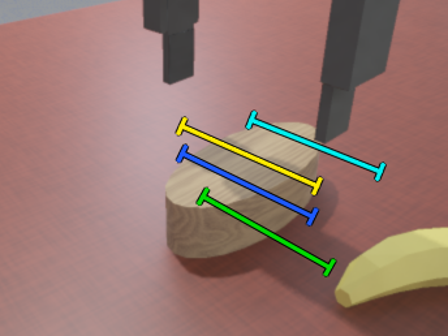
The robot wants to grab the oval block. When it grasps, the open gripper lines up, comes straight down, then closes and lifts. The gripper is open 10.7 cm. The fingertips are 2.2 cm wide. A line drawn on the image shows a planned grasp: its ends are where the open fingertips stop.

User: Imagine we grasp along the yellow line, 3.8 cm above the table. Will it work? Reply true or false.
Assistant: false
